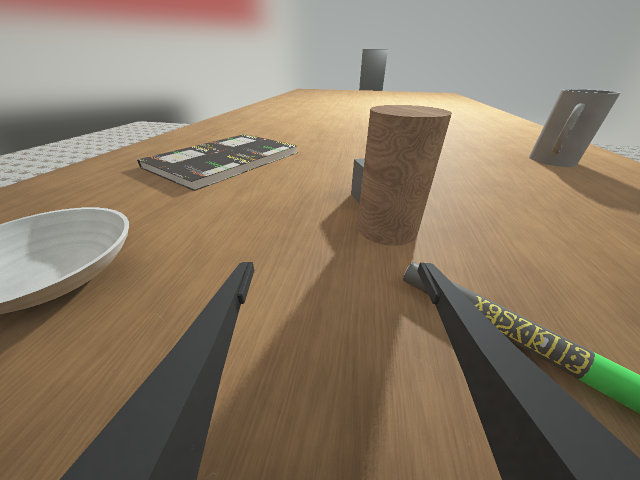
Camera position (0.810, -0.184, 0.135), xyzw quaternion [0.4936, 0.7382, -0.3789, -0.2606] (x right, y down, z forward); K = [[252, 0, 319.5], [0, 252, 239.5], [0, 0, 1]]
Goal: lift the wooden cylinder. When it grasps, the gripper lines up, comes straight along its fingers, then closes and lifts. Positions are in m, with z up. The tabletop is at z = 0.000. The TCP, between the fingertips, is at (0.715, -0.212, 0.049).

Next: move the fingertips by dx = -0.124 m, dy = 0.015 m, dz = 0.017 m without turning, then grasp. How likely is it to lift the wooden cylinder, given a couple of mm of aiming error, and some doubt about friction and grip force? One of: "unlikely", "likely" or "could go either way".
likely
